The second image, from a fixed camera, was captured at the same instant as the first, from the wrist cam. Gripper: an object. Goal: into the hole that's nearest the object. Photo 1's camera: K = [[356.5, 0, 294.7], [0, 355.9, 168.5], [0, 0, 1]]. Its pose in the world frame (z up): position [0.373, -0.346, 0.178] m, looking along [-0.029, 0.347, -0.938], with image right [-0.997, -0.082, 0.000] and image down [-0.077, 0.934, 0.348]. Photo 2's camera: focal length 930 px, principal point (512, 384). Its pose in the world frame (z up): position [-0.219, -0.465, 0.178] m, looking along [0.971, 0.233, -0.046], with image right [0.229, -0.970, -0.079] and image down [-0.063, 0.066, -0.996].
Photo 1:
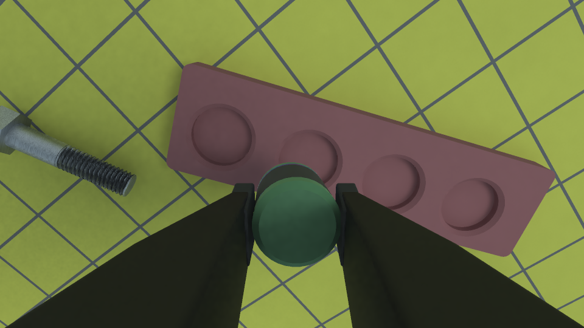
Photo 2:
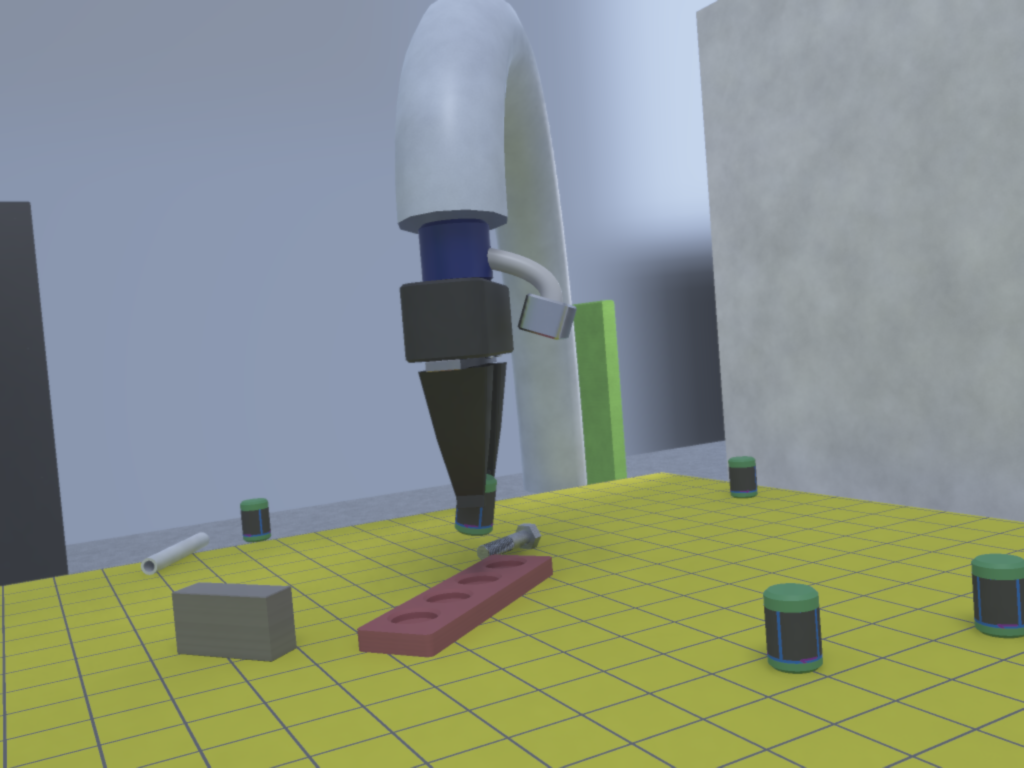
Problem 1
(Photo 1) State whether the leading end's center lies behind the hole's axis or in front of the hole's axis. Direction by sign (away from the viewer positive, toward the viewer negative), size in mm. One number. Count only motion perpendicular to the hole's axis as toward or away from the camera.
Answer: 2.0
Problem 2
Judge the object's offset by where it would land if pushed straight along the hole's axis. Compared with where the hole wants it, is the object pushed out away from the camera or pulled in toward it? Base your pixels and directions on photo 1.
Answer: Pushed out
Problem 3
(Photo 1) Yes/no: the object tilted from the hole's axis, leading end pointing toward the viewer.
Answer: no
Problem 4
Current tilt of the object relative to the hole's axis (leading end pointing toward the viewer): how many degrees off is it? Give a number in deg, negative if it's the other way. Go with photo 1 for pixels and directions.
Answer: -10
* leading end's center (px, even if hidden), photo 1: (290, 194)
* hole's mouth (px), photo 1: (308, 162)
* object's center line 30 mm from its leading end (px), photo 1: (295, 218)
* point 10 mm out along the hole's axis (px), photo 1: (309, 170)
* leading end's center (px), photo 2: (473, 531)
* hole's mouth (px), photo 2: (478, 578)
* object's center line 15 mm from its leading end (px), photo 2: (475, 509)
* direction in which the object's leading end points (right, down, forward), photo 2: [-0.09, 0.99, 0.14]
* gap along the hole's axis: 29.8 mm
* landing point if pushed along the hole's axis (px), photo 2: (477, 575)
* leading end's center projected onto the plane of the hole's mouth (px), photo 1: (291, 167)
